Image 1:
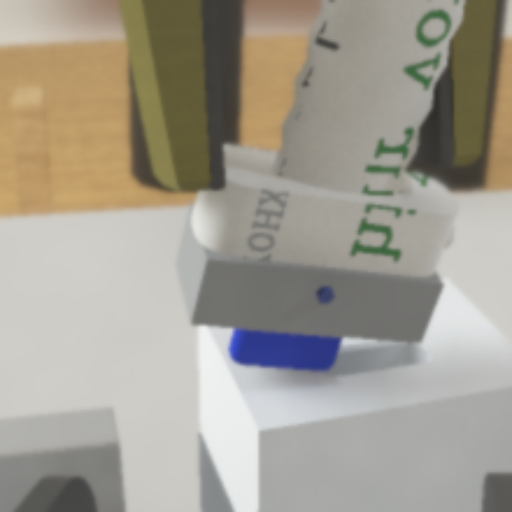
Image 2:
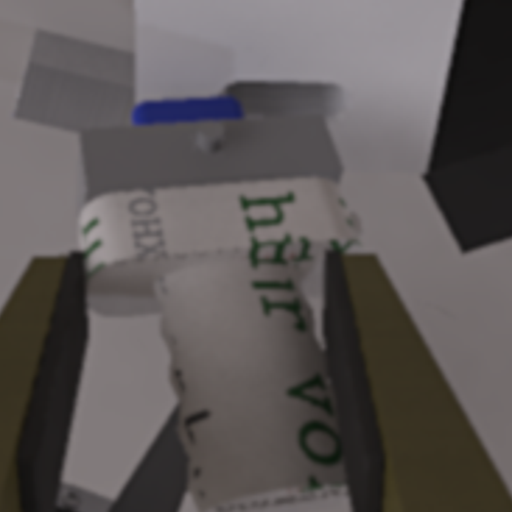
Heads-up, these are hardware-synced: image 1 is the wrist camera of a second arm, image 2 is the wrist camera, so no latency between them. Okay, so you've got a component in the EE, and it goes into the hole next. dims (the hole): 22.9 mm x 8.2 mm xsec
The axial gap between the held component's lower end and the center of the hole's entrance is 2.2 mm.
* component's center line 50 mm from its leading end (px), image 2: [246, 355]
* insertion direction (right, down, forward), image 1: [-0.07, 0.89, 0.46]
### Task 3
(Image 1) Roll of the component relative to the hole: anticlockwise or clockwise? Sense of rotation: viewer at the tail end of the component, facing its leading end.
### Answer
clockwise
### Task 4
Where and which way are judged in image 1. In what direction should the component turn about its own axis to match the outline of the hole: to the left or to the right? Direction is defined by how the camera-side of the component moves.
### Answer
right
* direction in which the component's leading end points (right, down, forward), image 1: [-0.29, 0.84, 0.46]
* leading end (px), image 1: [280, 360]
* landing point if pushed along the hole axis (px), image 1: [280, 370]
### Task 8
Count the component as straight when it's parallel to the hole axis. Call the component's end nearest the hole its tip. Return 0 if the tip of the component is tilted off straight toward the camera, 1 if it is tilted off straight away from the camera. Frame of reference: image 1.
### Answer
1
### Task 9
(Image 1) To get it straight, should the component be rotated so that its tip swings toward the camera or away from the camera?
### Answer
Toward the camera
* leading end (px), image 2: [186, 108]
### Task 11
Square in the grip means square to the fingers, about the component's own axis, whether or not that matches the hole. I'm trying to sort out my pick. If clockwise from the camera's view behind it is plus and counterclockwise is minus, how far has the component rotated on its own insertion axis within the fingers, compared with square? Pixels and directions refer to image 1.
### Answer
7°
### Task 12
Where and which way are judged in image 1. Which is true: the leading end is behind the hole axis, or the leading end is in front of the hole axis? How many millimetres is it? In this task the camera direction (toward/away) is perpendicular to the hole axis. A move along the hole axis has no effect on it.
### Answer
in front, 6.9 mm
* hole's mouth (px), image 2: [285, 102]
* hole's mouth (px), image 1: [372, 356]
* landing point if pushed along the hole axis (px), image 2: [186, 100]
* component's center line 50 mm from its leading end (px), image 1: [360, 105]
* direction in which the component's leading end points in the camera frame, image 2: [-0.19, -0.64, 0.74]
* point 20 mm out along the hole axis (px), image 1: [380, 260]
